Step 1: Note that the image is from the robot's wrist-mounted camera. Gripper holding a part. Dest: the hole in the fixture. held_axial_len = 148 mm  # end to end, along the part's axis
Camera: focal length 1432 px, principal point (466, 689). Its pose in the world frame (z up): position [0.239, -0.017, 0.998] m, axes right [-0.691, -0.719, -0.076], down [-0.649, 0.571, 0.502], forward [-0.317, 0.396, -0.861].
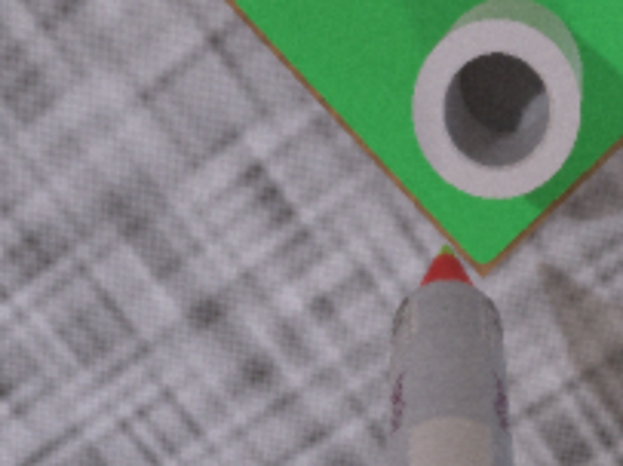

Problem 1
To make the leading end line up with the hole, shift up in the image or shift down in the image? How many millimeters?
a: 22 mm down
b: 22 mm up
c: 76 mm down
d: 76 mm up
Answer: b
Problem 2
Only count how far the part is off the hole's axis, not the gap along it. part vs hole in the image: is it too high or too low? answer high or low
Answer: low
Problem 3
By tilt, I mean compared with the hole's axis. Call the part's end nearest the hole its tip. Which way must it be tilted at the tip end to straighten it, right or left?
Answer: right
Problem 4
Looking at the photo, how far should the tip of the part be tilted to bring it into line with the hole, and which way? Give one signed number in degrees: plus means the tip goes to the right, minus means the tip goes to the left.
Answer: 5°
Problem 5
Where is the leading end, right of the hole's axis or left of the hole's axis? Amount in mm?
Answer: left, 8 mm
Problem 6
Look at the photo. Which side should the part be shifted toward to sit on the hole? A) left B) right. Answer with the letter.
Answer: B
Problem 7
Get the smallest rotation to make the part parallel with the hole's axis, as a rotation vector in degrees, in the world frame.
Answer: [2, 10, 0]
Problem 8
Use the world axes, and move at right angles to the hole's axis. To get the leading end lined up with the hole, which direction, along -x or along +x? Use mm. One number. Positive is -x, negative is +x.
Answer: -10
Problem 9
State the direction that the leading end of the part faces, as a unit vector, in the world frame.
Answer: [0.17, -0.03, -0.98]
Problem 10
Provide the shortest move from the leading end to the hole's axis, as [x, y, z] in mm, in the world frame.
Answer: [10.2, -21.6, 0.0]
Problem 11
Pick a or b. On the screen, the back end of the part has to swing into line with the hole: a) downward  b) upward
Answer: b
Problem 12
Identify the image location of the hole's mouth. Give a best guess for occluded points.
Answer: (496, 111)
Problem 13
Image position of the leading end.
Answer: (445, 248)
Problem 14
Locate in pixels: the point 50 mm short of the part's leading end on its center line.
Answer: (448, 379)
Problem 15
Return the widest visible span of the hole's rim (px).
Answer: 115 px
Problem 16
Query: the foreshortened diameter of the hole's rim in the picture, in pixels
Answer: 107 px
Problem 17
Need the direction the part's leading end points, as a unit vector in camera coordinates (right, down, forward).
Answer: [-0.02, -0.62, 0.78]
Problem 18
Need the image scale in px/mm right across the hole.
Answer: 6.0
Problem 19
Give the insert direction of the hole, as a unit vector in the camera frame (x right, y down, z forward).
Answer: [0.08, -0.50, 0.86]
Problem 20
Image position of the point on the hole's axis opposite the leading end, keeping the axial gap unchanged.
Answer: (496, 111)
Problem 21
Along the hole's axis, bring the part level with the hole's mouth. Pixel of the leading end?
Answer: (445, 248)
